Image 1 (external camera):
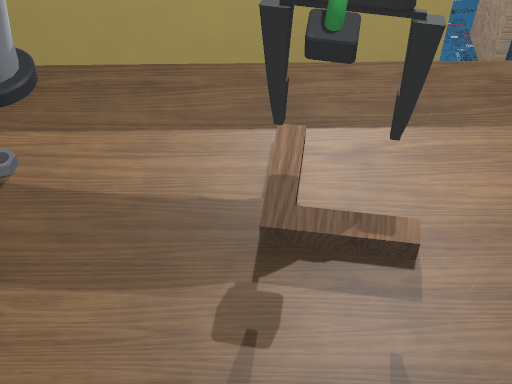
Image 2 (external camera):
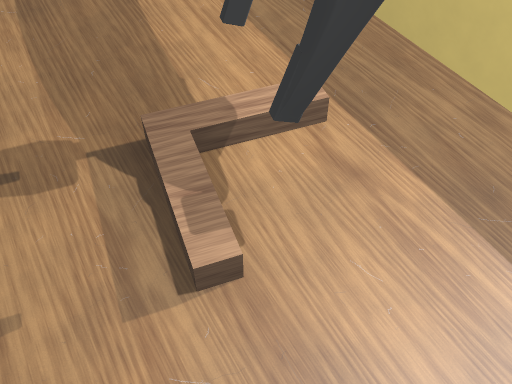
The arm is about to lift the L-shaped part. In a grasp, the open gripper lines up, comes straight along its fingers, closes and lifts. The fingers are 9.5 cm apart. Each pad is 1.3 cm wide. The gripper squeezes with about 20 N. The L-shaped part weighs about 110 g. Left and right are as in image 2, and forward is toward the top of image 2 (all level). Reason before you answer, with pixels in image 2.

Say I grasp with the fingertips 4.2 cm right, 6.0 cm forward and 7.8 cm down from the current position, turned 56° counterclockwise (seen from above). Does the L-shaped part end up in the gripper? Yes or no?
Open fingertips: [251, 94] and [370, 116]
Their height above the table: 1.1 cm
Way in: clear.
The fingers overlap it by 1.6 cm from their tips.
They meet a corner or a slope.
That's too steep for friction to hold.
Answer: No
